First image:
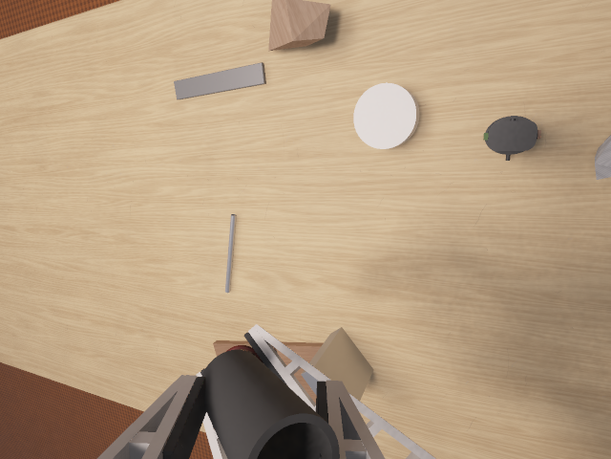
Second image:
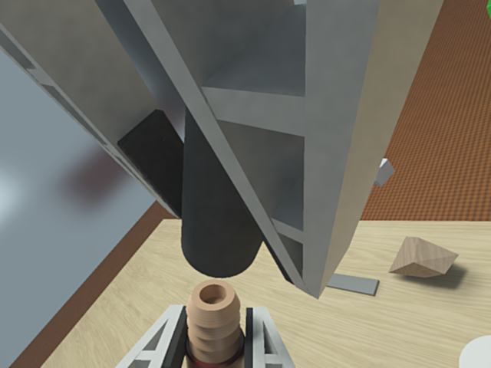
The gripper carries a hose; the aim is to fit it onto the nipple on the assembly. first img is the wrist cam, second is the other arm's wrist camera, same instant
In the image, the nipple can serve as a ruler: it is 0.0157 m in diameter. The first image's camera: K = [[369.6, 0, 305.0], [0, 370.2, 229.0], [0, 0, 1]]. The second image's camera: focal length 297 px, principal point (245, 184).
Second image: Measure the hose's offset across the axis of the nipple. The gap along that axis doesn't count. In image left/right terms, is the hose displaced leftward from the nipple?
No

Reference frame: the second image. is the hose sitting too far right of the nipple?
yes

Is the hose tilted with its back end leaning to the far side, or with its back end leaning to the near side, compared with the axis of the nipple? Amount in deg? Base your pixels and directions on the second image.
Near side, 28°

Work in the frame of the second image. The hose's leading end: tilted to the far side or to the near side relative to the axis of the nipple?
Far side

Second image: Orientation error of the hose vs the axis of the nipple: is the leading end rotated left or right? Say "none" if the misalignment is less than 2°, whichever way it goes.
Left

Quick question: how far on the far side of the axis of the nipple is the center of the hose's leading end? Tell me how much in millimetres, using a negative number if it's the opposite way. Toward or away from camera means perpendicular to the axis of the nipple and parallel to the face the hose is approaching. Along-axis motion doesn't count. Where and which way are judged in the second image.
-3

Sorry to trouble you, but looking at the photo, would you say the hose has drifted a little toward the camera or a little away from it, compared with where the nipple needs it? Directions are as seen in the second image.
toward
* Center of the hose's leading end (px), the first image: (232, 382)
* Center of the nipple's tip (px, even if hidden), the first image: (232, 375)
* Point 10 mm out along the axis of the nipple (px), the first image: (226, 378)
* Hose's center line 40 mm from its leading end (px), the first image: (283, 452)
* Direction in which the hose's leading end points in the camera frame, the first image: [-0.43, 0.03, 0.90]
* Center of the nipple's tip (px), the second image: (213, 293)
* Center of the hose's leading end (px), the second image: (220, 241)
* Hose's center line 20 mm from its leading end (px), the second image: (231, 192)
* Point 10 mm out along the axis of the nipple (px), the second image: (211, 265)
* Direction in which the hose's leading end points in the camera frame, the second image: [-0.18, 0.64, 0.75]
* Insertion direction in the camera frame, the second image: [-0.01, 0.92, 0.39]
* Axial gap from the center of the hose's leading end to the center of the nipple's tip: 19 mm
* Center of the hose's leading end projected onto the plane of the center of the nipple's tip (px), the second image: (222, 300)
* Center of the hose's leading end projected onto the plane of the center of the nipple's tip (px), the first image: (242, 375)
